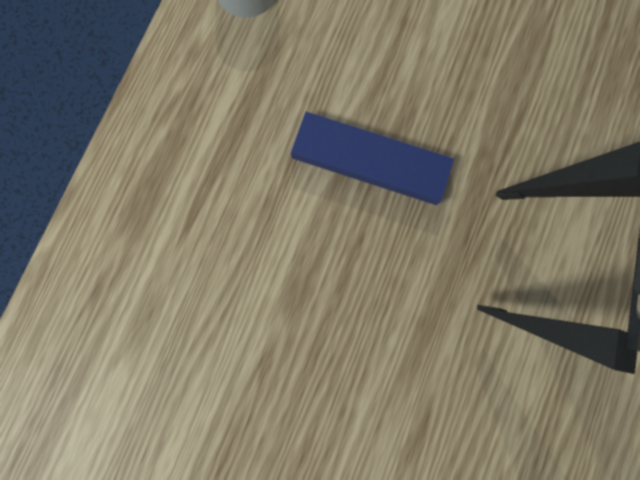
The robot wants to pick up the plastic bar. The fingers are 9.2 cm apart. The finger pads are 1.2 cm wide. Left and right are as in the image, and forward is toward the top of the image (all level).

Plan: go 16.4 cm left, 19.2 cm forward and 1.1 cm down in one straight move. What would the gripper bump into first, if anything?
The plastic bar
